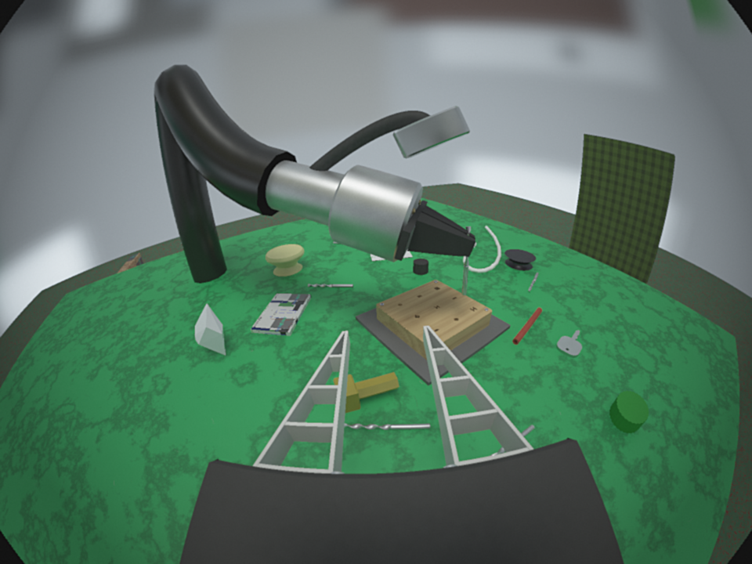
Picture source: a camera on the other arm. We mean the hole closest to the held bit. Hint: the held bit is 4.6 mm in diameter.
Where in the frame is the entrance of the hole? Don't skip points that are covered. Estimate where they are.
(456, 319)
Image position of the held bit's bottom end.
(464, 294)
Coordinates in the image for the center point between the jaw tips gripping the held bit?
(473, 246)
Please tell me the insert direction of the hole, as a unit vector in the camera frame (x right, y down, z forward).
[0.05, 0.88, 0.48]
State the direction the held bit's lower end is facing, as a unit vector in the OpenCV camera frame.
[0.07, 0.90, 0.43]
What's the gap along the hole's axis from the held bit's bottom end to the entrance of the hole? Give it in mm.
30 mm
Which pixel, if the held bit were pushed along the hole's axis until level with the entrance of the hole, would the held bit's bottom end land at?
(460, 320)
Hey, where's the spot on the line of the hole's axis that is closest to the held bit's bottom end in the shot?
(459, 293)
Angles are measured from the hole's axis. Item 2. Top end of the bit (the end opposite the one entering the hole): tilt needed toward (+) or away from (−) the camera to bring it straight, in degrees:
2.6°
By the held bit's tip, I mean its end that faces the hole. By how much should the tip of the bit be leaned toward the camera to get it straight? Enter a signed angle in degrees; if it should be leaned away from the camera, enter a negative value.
-2.6°
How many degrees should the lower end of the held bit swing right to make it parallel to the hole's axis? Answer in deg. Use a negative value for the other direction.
-1.8
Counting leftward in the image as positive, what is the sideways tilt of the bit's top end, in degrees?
1.8°
